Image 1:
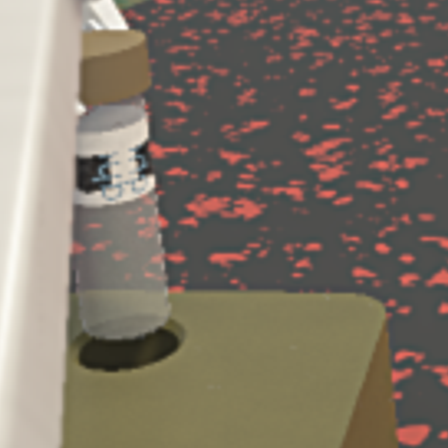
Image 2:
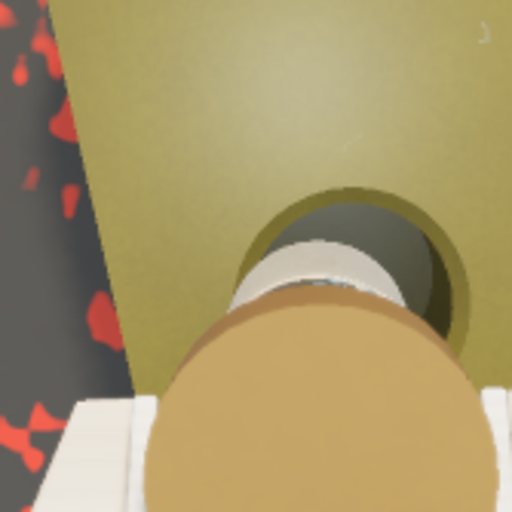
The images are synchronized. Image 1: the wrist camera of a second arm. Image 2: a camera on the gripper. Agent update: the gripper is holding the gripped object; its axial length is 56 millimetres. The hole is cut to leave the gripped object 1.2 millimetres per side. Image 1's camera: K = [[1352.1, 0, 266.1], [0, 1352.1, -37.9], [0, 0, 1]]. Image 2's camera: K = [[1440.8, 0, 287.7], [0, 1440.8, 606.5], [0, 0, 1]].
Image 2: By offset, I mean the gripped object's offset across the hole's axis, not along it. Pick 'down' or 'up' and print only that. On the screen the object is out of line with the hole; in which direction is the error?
down
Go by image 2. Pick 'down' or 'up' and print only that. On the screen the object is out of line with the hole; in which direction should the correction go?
up
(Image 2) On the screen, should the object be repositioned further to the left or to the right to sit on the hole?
It should be repositioned further to the right.
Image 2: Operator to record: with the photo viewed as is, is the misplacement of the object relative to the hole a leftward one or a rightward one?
Leftward
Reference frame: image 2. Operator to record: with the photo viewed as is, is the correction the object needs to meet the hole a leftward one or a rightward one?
Rightward
